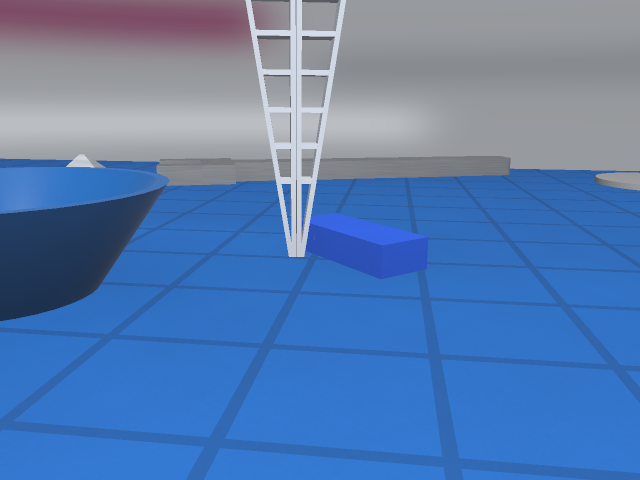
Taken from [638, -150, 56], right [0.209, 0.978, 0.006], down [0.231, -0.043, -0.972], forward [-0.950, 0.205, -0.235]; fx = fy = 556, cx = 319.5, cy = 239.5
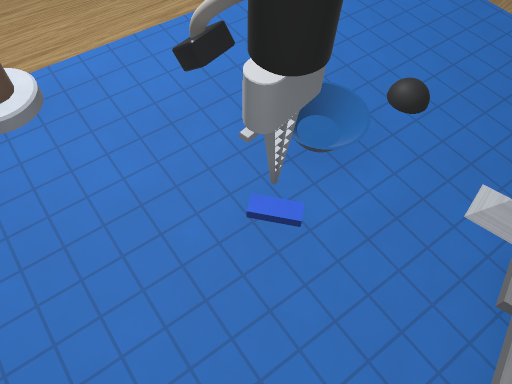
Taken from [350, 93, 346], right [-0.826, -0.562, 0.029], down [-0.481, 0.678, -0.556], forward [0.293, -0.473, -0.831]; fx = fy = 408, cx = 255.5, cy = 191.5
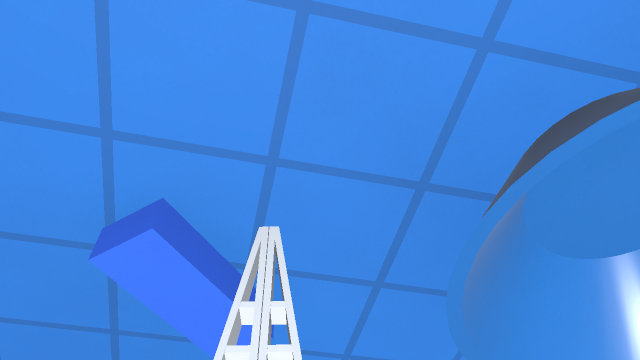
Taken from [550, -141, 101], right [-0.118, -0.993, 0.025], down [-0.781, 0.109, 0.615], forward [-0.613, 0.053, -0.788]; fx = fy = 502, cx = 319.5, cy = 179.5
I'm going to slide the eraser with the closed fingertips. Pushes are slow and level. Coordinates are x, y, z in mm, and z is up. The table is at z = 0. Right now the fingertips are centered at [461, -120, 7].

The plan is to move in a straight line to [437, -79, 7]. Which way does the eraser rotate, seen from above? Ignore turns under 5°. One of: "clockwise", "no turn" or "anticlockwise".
anticlockwise

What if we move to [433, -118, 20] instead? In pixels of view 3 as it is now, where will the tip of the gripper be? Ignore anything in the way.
[276, 339]

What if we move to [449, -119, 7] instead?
[274, 263]

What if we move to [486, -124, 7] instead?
[267, 153]
